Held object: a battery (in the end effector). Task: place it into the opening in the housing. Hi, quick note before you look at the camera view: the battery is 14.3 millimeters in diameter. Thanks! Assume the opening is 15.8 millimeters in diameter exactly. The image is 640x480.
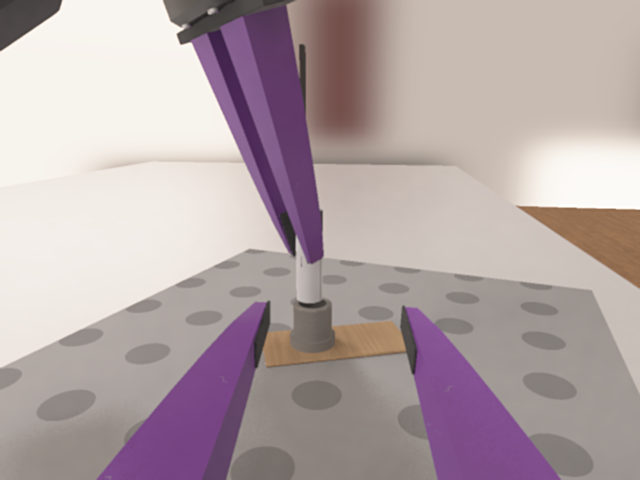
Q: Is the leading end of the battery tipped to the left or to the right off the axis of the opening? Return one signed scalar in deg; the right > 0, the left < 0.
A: 0
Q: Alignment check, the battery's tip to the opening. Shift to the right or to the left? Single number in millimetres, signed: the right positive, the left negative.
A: 1.5
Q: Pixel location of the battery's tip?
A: [309, 298]
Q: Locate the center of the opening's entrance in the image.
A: [312, 302]
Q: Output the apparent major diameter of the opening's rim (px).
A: 28
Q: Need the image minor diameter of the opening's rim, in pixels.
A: 11
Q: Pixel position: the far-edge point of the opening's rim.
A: [312, 297]
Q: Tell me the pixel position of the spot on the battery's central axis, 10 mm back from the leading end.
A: [309, 281]
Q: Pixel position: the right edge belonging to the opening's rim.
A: [326, 302]
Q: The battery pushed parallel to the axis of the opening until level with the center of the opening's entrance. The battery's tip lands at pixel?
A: [309, 303]
